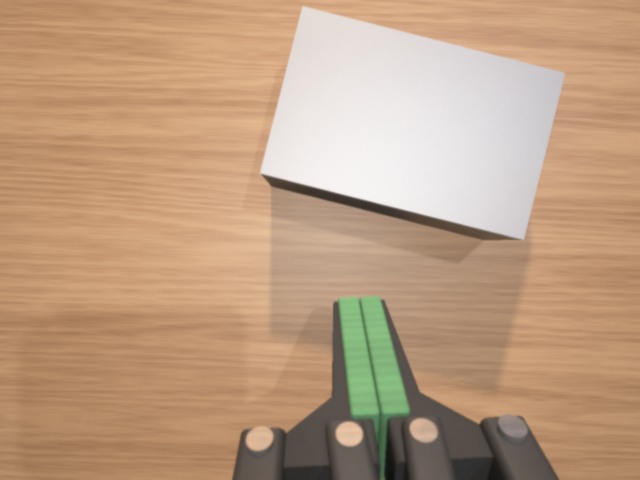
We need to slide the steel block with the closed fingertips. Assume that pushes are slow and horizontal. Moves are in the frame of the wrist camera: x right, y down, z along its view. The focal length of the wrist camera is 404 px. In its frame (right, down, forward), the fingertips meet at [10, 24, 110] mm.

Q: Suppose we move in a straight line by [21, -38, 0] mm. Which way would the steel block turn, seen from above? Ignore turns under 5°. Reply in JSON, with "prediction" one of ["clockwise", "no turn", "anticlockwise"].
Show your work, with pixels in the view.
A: The push goes from [358, 327] to [434, 187].
In the view, it goes mostly up.
The center of mass is at [403, 135].
The push's line passes right of the center of mass.
Pushing up, right of the center of mass, turns it counterclockwise.
Answer: {"prediction": "anticlockwise"}
